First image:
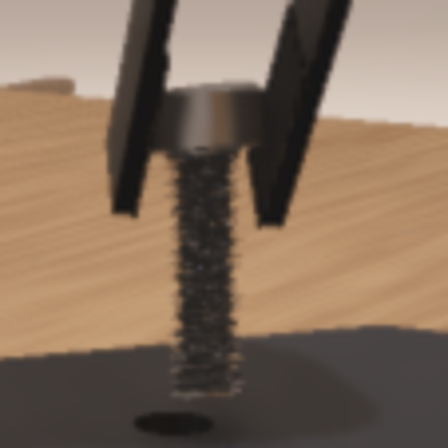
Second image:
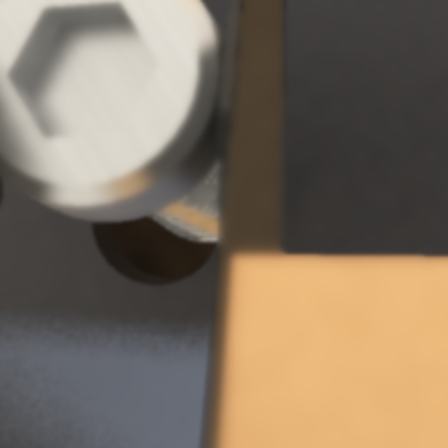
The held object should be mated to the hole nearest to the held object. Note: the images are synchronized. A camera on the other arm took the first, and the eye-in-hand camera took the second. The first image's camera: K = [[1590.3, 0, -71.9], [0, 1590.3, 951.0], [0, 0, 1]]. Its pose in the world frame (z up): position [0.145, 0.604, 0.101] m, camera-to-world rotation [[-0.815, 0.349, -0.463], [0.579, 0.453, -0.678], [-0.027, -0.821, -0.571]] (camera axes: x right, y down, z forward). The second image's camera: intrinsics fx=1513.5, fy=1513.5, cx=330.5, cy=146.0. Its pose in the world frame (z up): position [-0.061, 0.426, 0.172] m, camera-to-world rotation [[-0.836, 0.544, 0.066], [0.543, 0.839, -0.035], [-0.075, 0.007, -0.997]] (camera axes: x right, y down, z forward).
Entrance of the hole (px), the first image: (173, 423)
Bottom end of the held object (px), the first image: (207, 395)
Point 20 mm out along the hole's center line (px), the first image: (181, 290)
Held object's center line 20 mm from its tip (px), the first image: (204, 259)
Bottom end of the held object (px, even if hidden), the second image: (210, 182)
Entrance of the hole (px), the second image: (156, 219)
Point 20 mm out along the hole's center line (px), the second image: (111, 232)
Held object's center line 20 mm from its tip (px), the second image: (162, 139)
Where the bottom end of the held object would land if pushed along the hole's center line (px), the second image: (215, 181)
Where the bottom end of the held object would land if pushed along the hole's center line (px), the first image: (206, 415)
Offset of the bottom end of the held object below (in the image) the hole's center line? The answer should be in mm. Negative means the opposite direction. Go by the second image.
-3.8
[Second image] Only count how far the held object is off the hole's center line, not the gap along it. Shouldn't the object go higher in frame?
No
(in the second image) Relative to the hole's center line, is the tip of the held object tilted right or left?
Right
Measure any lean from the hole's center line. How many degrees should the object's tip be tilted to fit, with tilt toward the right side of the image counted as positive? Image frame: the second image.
-3.1°
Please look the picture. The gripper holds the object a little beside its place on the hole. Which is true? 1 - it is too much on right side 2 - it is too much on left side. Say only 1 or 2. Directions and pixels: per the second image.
1
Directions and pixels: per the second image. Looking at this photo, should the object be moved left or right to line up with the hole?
It should be moved left.
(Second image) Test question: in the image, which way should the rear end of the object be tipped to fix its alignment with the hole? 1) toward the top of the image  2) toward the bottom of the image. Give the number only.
2
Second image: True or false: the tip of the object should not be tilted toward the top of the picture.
False
